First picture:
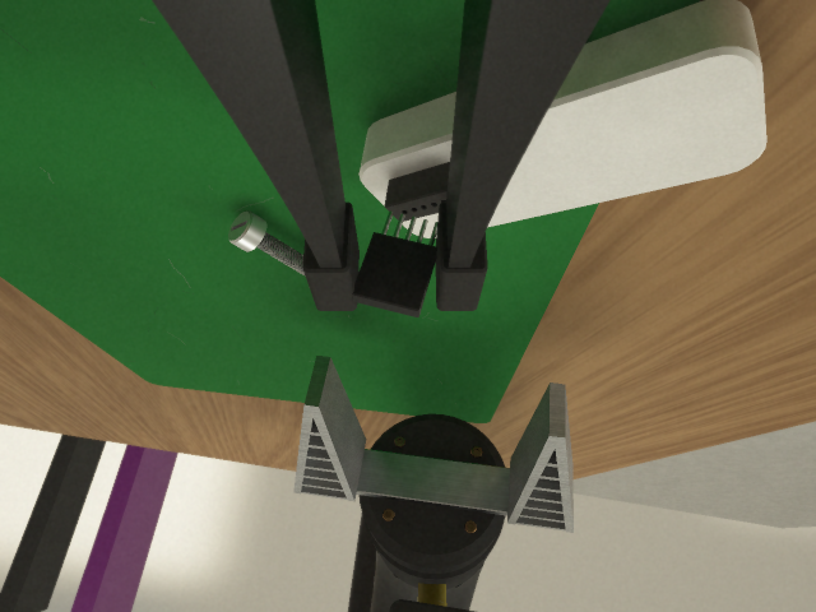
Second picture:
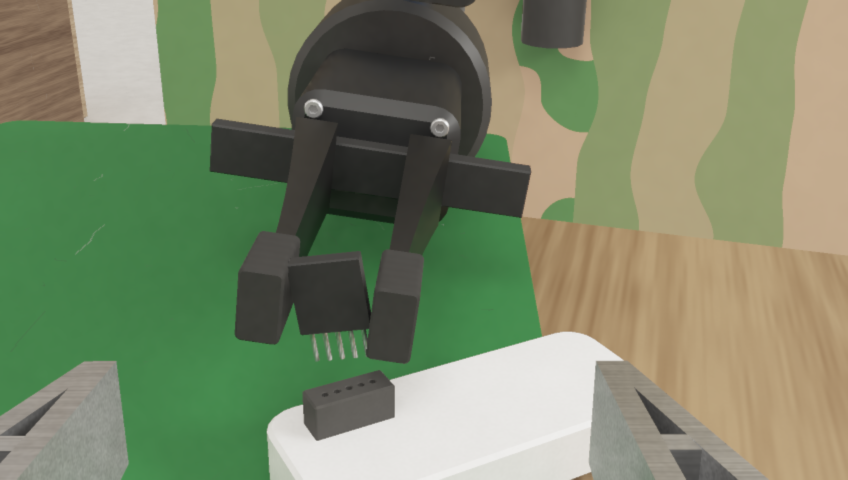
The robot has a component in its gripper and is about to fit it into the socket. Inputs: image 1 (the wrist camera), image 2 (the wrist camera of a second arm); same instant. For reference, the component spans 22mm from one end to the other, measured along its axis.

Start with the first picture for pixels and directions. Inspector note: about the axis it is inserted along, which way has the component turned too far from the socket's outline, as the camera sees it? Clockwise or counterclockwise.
clockwise
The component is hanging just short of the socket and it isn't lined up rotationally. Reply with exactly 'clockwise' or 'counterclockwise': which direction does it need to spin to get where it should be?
counterclockwise
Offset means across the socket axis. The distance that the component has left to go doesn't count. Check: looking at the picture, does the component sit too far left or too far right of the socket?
Too far left
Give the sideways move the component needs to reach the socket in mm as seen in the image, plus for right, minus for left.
+2 mm
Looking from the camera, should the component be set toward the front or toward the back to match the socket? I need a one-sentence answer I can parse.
It should be set toward the back.
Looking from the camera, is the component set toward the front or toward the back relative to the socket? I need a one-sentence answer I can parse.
It is set toward the front.
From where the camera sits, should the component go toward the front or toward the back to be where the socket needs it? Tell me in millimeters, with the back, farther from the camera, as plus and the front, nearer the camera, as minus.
+3 mm
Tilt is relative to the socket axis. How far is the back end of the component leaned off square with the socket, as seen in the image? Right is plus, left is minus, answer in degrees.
-8.5°
